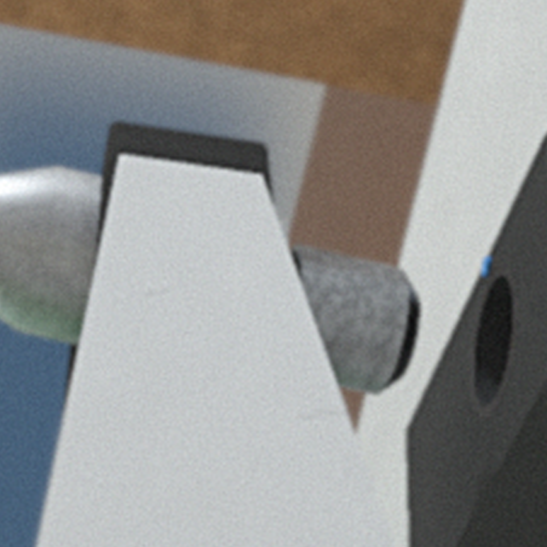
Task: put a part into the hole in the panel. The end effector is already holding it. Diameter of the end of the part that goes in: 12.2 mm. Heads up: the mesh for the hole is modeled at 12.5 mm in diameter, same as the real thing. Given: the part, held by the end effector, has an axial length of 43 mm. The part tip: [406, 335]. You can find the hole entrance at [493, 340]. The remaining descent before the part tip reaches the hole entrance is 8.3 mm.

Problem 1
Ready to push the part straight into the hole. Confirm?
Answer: No. Tilt the part's back end 3° toward the bottom of the picture, pivoting on its tip. Shift the part 1.0 mm toward the top of the picture and 0.7 mm nearer to the camera. Then push it straight in.
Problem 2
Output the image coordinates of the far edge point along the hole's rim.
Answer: [476, 337]
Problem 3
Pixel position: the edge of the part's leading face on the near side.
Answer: [417, 338]
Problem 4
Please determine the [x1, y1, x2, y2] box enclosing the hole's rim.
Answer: [474, 275, 513, 406]
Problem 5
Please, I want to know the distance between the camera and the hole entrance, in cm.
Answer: 16.8 cm
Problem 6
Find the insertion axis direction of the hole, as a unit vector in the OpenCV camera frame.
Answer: [0.98, 0.18, 0.05]
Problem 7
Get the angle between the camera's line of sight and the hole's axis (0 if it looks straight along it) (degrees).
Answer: 74°
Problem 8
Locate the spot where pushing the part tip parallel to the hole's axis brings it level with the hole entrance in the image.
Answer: [490, 350]
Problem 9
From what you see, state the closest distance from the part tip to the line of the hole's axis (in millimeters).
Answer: 1.2 mm
